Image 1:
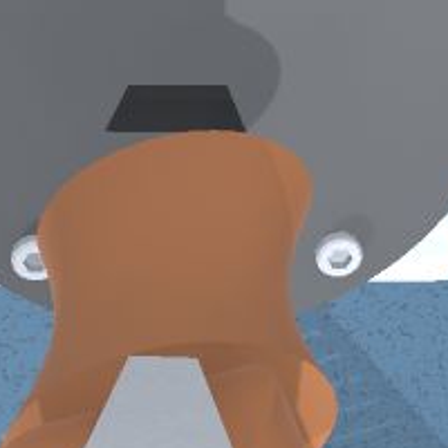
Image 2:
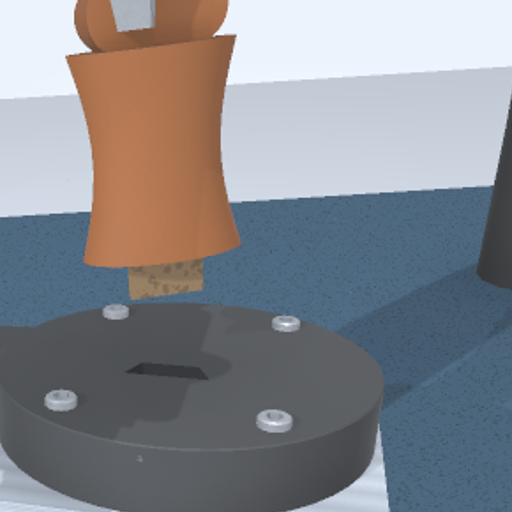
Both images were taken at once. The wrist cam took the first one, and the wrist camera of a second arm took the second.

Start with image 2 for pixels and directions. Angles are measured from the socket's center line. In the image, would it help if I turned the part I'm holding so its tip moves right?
No
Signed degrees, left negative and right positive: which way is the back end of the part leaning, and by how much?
-5°
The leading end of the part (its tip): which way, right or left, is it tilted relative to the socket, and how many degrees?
Right, 5°
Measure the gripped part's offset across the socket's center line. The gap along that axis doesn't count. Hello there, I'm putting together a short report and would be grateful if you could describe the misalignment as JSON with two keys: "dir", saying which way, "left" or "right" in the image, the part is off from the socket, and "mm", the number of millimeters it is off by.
{"dir": "left", "mm": 1.7}
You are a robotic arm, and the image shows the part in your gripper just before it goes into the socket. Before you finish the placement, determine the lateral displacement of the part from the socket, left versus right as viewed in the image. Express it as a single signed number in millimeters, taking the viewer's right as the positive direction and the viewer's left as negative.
-1.7 mm
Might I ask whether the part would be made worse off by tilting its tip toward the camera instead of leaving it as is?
Yes
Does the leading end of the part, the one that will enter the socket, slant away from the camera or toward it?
toward
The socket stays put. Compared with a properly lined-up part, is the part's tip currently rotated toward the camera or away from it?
The tip is rotated 2° toward the camera.
